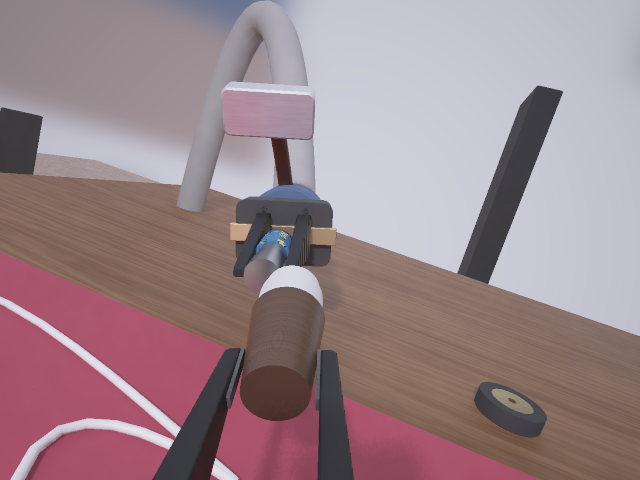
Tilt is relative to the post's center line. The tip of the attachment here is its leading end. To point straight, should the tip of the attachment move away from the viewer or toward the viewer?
away
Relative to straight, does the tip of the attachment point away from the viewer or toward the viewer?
toward
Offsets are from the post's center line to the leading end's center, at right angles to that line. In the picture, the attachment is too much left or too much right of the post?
Too much right
